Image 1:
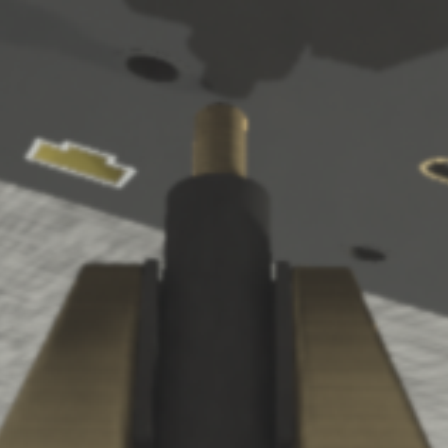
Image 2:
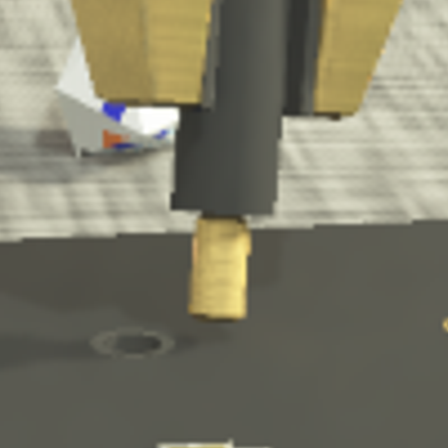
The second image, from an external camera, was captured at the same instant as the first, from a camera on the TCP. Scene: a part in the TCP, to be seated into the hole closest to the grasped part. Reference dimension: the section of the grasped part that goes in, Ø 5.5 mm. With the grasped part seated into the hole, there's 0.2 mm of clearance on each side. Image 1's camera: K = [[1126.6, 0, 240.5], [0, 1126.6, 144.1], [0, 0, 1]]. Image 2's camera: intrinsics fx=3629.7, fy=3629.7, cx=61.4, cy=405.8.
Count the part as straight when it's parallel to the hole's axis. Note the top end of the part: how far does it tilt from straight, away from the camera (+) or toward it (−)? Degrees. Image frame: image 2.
15.7°
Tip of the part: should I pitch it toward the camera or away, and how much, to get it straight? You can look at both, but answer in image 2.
Away, 15.7°
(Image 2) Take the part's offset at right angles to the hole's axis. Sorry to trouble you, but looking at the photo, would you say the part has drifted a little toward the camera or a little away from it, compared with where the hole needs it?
away
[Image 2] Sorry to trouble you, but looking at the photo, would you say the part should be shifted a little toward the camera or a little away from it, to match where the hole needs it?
toward
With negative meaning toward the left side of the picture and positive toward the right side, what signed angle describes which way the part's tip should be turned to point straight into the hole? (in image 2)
+2.6°
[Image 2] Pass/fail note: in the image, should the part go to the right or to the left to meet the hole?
To the left
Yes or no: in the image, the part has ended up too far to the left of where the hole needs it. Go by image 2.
No
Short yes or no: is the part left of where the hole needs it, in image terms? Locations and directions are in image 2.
No
